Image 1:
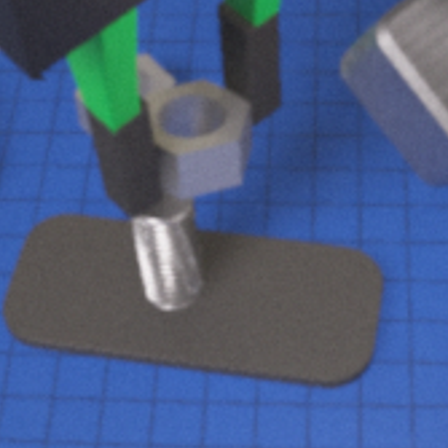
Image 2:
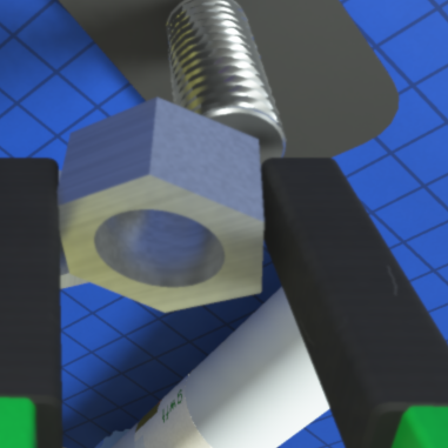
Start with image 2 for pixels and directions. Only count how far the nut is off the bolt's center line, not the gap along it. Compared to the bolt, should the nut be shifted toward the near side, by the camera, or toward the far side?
Toward the far side, 2.8 mm.
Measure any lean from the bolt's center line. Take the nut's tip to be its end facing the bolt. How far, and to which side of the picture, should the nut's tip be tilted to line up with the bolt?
7° to the left
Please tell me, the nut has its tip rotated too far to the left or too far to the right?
Too far to the right.
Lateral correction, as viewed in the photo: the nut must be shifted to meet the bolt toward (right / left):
Right
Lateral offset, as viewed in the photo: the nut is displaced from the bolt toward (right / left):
Left
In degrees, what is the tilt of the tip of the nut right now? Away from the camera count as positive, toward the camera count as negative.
-5°
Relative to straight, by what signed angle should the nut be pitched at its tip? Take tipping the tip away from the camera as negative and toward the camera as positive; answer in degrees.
-5°
